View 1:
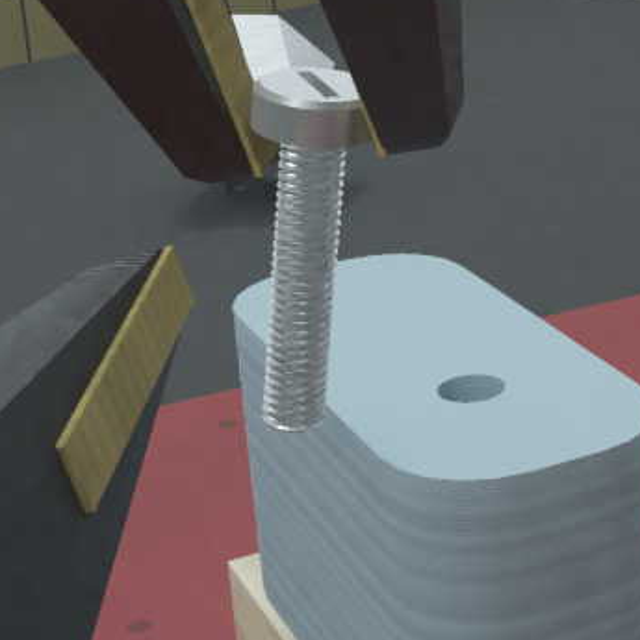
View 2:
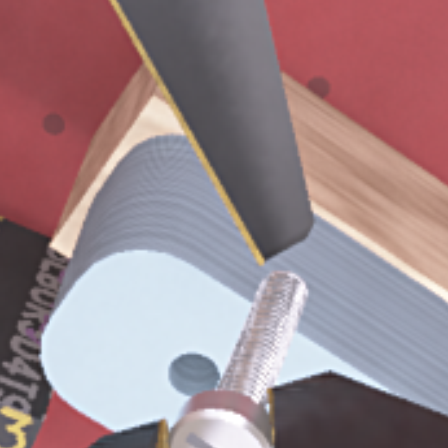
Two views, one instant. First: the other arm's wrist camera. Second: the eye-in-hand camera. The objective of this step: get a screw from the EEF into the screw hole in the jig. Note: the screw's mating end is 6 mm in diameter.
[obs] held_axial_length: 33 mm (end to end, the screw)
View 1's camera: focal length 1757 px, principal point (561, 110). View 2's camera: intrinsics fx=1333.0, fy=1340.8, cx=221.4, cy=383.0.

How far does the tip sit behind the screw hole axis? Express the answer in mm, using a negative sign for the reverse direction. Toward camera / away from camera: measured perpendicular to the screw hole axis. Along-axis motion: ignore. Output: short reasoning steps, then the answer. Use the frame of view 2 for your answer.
View 2: tip at (284, 289), screw hole at (193, 375)
View 1: tip at (293, 418), screw hole at (471, 388)
Let g be the gap along the axis, d the offset away from view 2's camera, and s the offset to the right in view 2
s ≈ 10.0 mm
In view 2 it looks -12.3 mm out along the axis: 0.56 g + 0.83 d - 0.04 s = -12.3
In view 1 it looks -1.5 mm out along the axis: 0.92 g + 0.31 d + 0.25 s = -1.5
Solving: g = 0.6 mm, d = -14.8 mm
Final answer: -14.8
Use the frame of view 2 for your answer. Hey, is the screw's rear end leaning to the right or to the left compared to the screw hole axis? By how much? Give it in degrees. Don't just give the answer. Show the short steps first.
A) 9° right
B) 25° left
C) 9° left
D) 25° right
Tip at (284, 289)
30 mm back along its center line: (225, 437)
If it were straight, that would be at (272, 432)
The difference has a component of 45.5 px to the left
At about 9.5 px/mm, that's 45.5 / 9.5 = 4.8 mm
Its rear end leans asin(4.8 / 30) = 9° that way, so its tip points to the right
Final answer: C
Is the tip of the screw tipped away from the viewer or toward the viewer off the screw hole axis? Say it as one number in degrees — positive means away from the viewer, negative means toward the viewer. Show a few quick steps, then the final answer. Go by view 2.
If it were straight, the screw would be seen about 30° from end-on
It's seen about 34° from end-on
Its rear end leans 34 - 30 = 4° away from the viewer, so its tip points toward the viewer
Final answer: -4
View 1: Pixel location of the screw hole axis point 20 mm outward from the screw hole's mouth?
(457, 194)
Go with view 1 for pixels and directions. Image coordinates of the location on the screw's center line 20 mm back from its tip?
(307, 222)
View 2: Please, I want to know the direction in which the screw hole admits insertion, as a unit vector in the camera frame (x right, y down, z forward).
[0.08, -0.55, 0.83]
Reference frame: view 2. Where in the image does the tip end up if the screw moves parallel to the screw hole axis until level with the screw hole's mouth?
(284, 287)
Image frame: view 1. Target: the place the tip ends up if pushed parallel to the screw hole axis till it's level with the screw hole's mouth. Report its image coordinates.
(293, 424)
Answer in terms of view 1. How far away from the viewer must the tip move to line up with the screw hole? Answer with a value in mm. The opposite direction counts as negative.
4.2
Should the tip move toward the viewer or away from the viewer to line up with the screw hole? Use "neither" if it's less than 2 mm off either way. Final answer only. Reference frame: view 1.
away
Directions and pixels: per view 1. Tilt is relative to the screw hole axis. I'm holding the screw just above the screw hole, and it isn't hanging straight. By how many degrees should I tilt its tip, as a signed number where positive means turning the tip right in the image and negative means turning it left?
9°
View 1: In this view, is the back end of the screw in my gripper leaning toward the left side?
No
